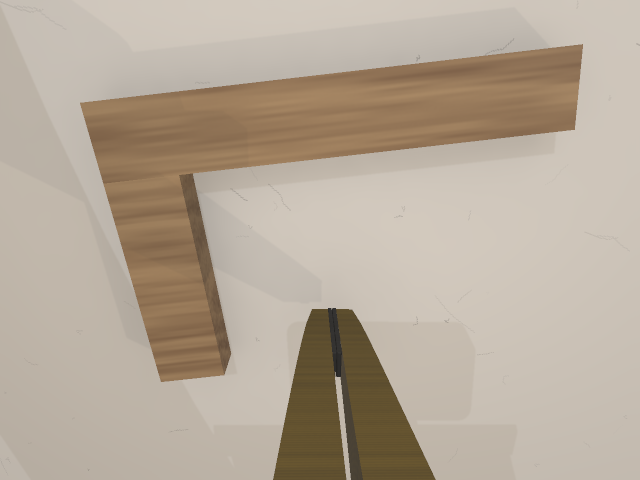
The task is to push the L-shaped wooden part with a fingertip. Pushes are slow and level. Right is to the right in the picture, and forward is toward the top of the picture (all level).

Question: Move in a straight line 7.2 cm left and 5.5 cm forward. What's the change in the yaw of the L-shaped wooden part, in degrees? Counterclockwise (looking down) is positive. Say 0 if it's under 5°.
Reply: -22

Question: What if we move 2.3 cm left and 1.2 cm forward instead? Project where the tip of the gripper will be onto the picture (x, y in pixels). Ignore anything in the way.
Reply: (268, 289)

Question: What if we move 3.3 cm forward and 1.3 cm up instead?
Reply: (335, 248)
